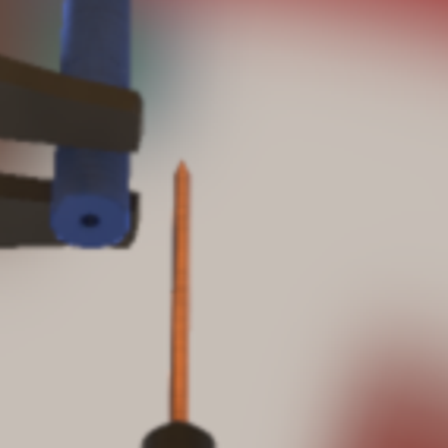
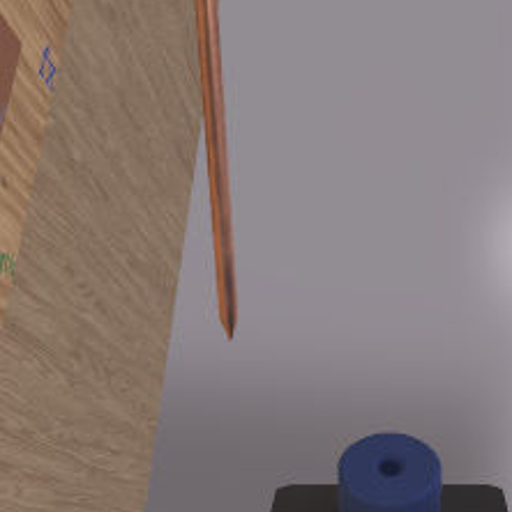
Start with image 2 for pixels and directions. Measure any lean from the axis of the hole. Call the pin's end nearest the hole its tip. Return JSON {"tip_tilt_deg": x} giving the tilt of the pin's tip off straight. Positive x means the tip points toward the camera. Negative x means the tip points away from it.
{"tip_tilt_deg": -2}
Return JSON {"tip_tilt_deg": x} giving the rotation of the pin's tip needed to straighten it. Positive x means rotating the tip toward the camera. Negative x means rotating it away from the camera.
{"tip_tilt_deg": 2}
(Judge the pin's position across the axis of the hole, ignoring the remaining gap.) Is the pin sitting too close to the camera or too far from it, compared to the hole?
Too far
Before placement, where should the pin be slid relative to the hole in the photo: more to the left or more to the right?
It should be slid more to the right.
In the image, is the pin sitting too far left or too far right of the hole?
Left
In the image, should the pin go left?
No
